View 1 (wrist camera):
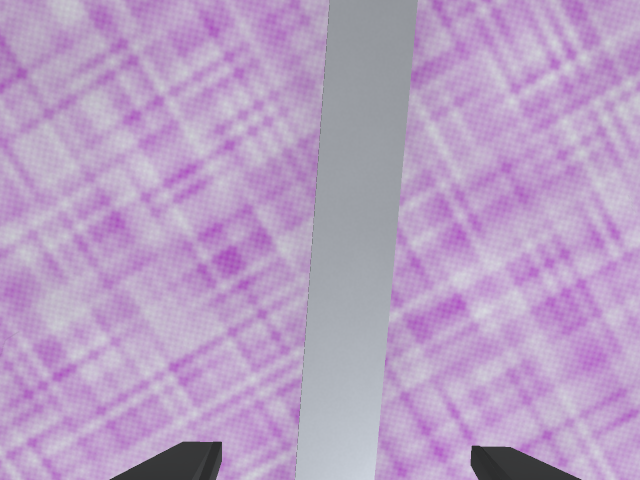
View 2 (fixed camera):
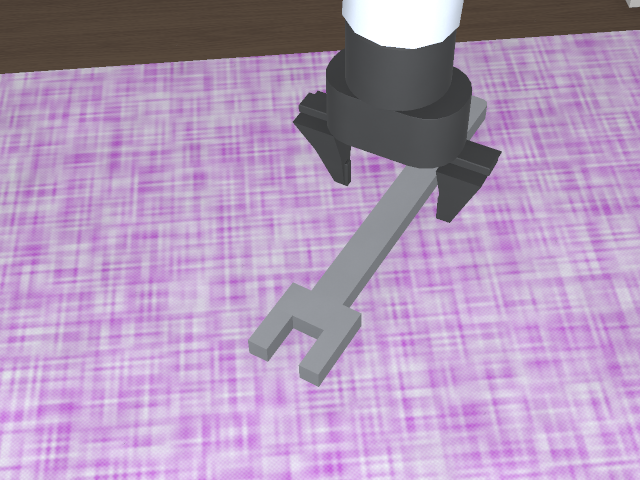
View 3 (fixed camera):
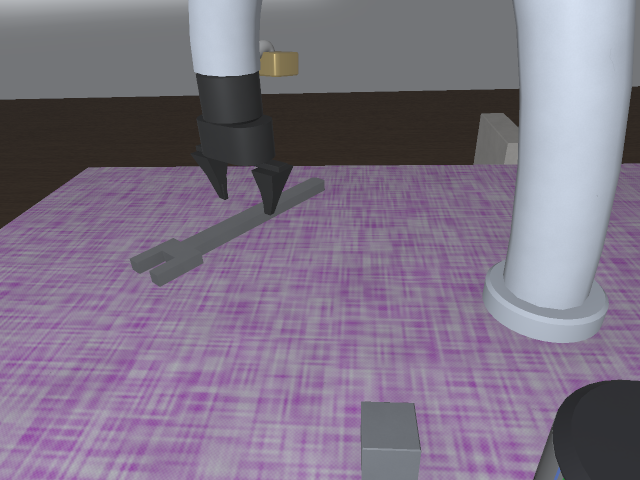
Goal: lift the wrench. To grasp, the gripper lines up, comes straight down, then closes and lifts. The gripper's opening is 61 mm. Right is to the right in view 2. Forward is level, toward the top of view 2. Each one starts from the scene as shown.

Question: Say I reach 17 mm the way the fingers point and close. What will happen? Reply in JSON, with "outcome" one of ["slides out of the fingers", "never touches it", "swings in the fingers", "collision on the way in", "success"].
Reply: {"outcome": "success"}

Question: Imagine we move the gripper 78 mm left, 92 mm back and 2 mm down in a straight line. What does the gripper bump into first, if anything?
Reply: Nothing

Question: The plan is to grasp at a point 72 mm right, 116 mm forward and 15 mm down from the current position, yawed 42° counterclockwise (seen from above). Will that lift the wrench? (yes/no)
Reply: no

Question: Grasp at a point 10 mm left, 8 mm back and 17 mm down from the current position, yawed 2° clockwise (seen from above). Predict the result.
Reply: It's held firmly, and lifts cleanly.

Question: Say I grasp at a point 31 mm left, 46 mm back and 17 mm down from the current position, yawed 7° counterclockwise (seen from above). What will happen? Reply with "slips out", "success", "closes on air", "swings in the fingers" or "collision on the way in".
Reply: swings in the fingers
